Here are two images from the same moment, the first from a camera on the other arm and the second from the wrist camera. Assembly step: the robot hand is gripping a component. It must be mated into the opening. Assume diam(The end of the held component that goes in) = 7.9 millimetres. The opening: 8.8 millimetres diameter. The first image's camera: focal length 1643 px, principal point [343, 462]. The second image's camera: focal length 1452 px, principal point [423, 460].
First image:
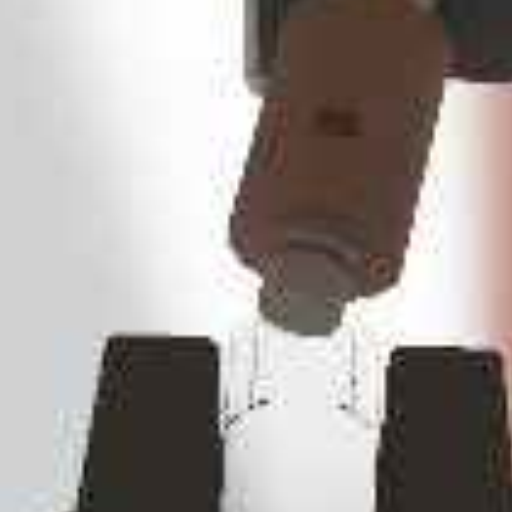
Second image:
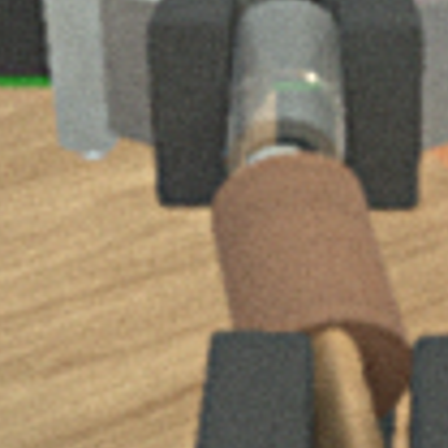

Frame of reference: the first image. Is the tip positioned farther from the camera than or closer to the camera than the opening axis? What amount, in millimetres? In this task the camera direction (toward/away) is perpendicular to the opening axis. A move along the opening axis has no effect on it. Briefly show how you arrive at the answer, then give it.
The first image: tip at [297, 315], opening at [304, 344]
The second image: tip at [277, 173], opening at [285, 166]
Let g be the gap along the axis, d the offset away from the first image's camera, and s the offset to the right in the first image
s ≈ -0.7 mm
In the first image it looks 2.5 mm out along the axis: 0.88 g - 0.47 d = 2.5
In the second image it looks 0.8 mm out along the axis: 0.64 g - 0.77 d - 0.04 s = 0.8
Solving: g = 4.1 mm, d = 2.4 mm
Answer: Farther, 2.4 mm
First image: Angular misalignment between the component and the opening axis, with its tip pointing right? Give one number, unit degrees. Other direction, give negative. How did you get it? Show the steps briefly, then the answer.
Tip at [297, 315]
30 mm back along its center line: [366, 50]
If it were straight, that would be at [309, 43]
The difference has a component of 57.4 px right
At about 10.35 px/mm, that's 57.4 / 10.35 = 5.5 mm
Its tail end leans asin(5.5 / 30) = 11° that way, so its tip points left
Answer: -11
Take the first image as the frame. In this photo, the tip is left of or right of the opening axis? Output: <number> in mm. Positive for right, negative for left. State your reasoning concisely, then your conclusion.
Tip at [297, 315], opening at [304, 344]
Gap along the axis ≈ 4.2 mm
Pushed straight in, it lands at [296, 357]
Its miss has a component of 8.3 px left
Scale that way ≈ 11.44 px/mm
Offset = 8.3 / 11.44 = 0.7 mm
Answer: -0.7
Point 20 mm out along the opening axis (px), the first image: [312, 151]
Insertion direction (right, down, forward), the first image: [-0.03, 0.91, -0.41]
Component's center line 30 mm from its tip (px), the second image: [329, 373]
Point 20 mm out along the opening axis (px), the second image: [282, 292]
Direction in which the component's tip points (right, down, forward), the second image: [-0.23, -0.76, 0.60]
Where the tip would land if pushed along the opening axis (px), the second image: [278, 148]
